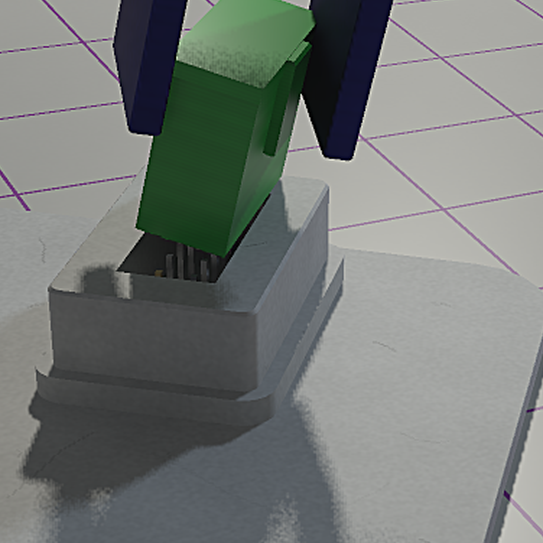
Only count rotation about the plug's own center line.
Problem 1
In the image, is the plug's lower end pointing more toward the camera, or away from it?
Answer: Away
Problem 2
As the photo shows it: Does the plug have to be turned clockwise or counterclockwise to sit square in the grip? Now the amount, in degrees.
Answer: Counterclockwise, 25°
